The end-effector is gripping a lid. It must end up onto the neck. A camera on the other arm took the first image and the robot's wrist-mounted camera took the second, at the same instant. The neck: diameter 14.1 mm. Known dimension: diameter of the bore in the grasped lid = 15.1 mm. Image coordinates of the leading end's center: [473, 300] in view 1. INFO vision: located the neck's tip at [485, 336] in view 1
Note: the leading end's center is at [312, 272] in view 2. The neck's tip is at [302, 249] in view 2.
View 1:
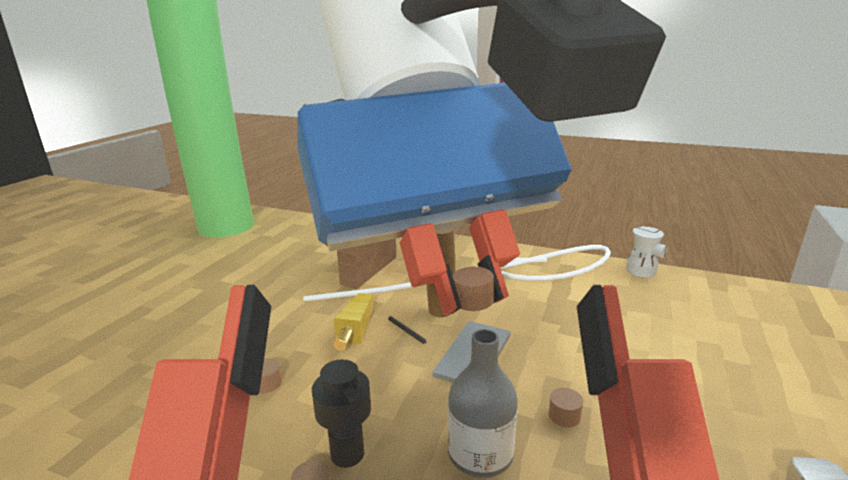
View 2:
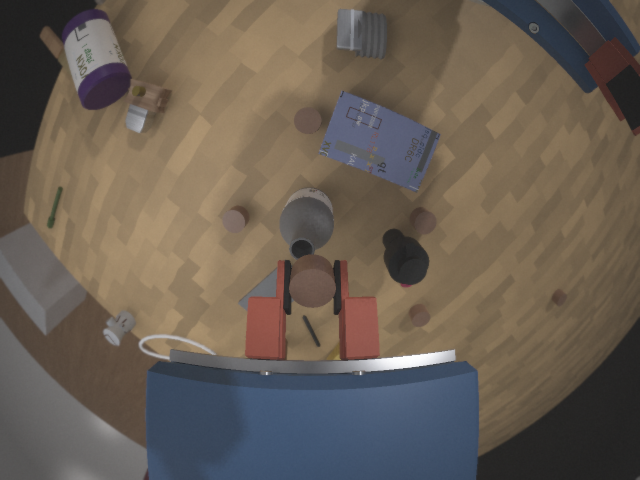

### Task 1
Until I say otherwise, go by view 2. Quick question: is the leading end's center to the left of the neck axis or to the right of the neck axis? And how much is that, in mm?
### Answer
right, 6.7 mm

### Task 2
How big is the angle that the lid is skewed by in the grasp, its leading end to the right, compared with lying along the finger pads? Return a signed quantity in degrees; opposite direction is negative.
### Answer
0
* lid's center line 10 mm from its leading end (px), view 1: [473, 283]
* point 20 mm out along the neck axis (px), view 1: [486, 303]
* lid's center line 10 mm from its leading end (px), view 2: [312, 284]
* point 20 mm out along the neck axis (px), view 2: [298, 267]
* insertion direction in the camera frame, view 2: [0.04, -0.37, 0.93]
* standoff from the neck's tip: 21.7 mm
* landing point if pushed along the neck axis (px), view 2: [313, 253]
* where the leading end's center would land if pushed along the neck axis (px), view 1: [472, 336]

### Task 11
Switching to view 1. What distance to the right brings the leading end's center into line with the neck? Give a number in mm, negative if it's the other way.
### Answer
+6.8
